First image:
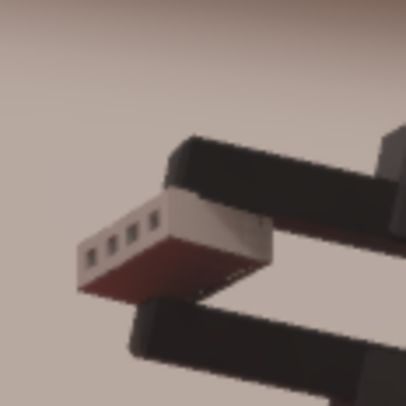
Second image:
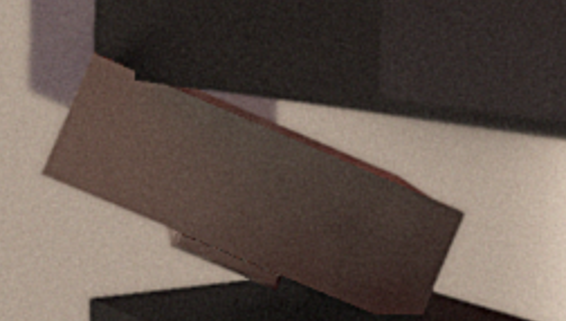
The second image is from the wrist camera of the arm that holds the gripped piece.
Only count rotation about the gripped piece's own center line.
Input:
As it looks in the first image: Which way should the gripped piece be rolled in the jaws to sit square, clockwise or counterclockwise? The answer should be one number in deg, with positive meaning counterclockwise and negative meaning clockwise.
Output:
-23
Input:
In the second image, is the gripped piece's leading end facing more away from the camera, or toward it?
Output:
Away
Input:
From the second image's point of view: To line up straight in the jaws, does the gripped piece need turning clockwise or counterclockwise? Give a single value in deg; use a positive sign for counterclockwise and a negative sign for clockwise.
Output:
+23
